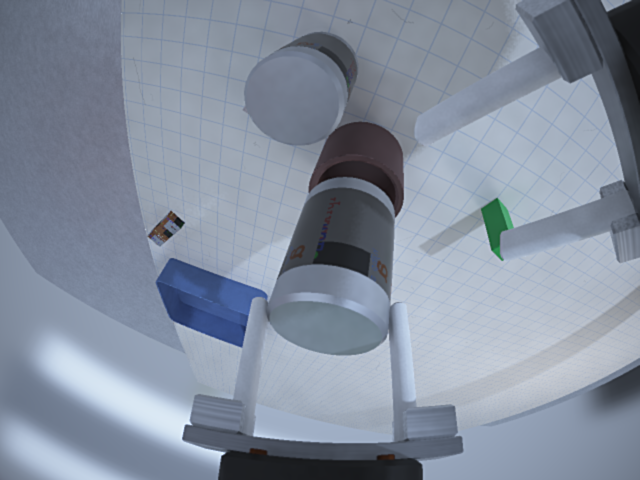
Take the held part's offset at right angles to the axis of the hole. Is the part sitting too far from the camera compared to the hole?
No
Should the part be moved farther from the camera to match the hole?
Yes
